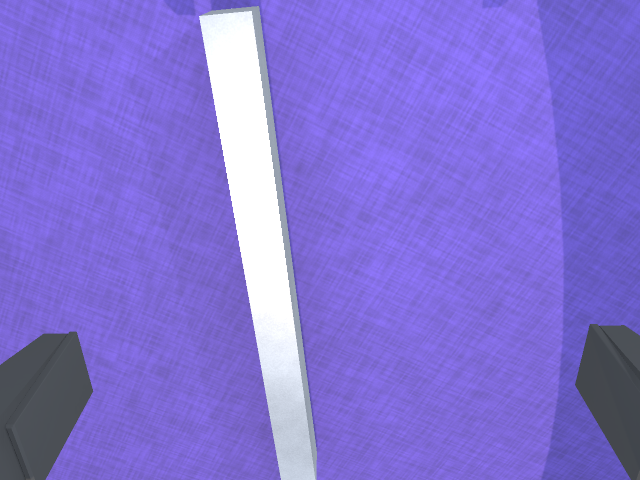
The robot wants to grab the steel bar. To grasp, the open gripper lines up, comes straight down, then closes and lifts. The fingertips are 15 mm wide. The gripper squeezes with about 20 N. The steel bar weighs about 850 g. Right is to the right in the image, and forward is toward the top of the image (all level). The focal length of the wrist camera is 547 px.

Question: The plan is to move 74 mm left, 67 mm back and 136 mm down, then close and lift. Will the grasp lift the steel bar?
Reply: No.

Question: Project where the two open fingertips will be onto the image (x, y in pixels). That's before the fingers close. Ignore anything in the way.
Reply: (69, 285) and (274, 282)

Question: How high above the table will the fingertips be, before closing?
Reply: 8 mm
